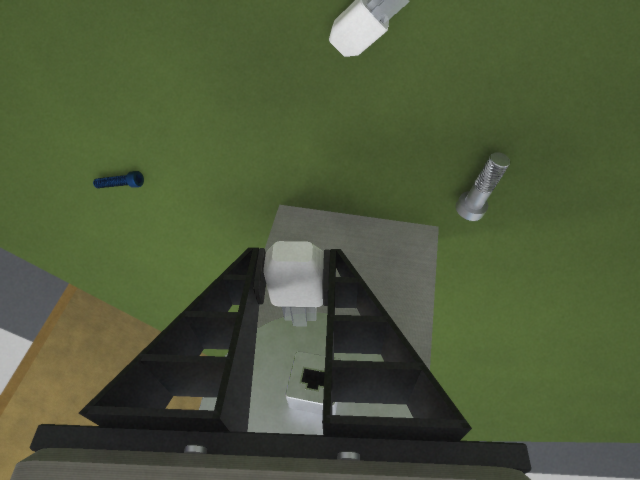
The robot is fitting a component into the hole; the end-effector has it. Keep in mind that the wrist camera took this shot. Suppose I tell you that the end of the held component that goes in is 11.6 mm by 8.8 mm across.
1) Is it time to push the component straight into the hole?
Not yet. Roll the component 9° clockwise, as seen from its tail end. Move the component 2.4 mm to the right and 1.9 mm nearer to the camera. Then guide it straight in.
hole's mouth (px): [314, 377]
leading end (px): [301, 312]
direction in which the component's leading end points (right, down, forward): [0.03, 0.59, 0.81]
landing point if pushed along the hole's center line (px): [309, 374]
